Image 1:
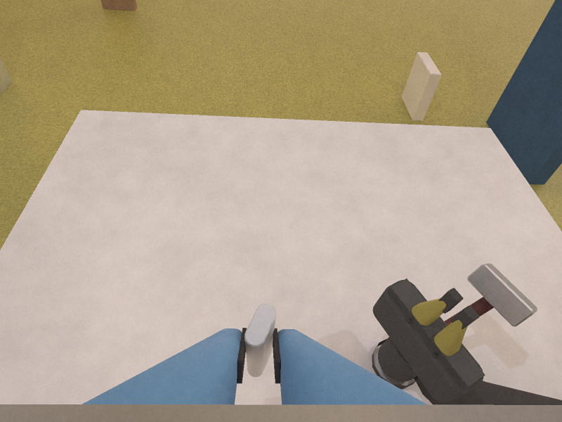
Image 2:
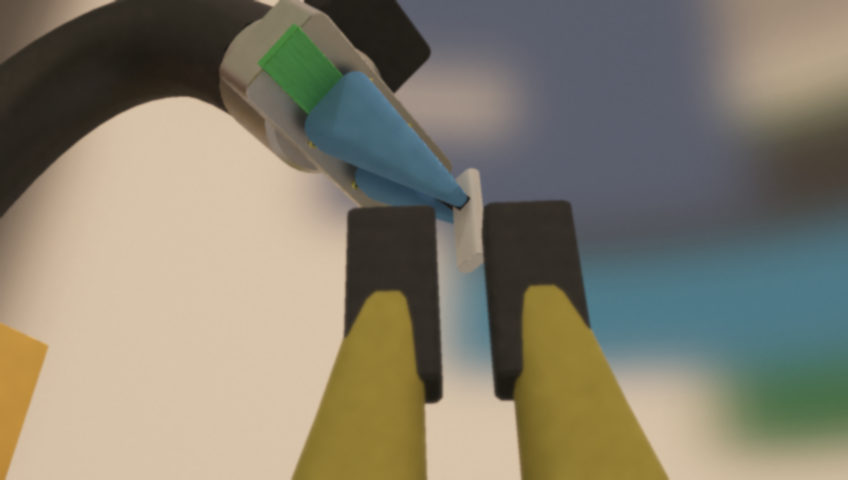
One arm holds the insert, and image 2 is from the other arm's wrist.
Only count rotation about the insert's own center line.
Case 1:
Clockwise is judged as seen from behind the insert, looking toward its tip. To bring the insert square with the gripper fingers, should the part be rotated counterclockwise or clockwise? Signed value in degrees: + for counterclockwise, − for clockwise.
24

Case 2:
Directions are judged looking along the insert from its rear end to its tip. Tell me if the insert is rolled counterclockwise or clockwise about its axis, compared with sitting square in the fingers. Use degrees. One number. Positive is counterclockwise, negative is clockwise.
-24

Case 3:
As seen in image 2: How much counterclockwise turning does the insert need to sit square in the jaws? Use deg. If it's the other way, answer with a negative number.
-24
